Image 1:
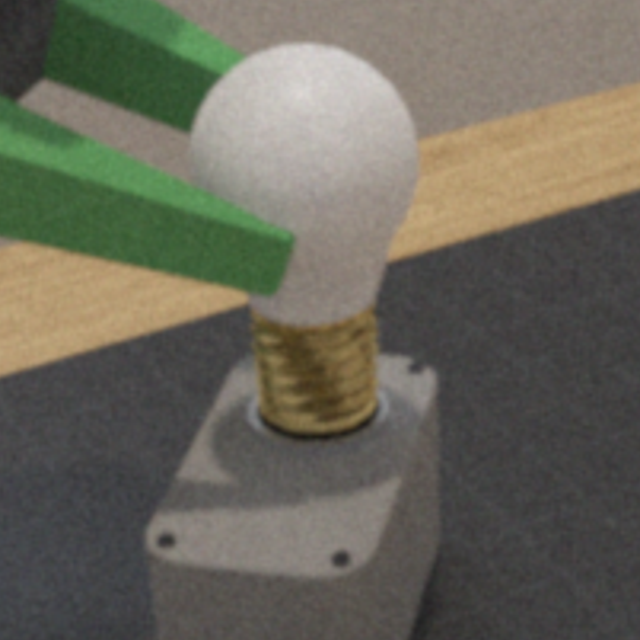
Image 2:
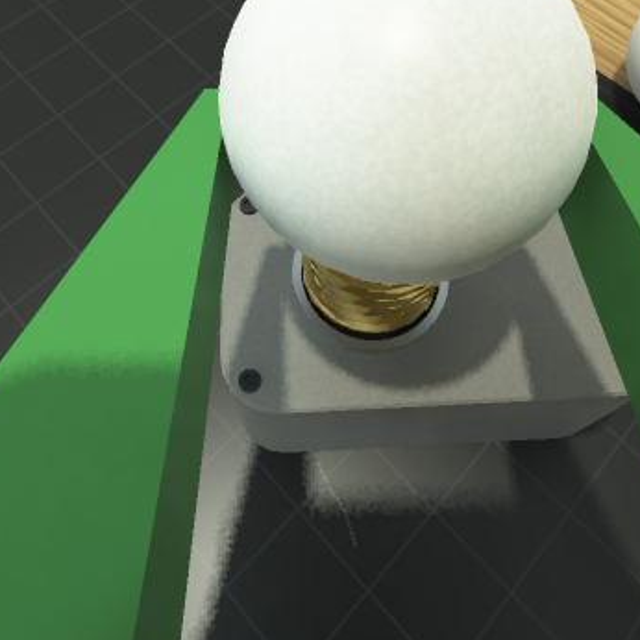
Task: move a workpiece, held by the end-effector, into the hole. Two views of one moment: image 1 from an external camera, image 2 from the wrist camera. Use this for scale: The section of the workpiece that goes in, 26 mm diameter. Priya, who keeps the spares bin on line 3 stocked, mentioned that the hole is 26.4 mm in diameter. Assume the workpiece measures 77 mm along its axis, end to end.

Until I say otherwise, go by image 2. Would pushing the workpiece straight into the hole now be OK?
Yes. It's lined up and straight, so push it straight in.
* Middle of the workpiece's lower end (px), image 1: [318, 403]
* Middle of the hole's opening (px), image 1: [318, 408]
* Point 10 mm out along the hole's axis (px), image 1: [315, 367]
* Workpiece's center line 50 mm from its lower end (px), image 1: [305, 184]
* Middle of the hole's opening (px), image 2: [370, 271]
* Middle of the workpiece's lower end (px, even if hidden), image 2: [370, 268]
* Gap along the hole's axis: 1.2 mm
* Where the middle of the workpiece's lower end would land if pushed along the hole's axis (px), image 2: [369, 270]
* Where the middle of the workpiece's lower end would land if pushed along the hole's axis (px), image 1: [318, 407]
